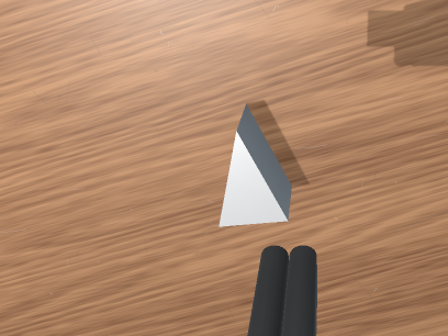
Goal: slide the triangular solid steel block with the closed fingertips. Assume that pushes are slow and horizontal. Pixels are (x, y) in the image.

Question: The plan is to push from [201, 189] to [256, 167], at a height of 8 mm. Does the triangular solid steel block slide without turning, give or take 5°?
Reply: No
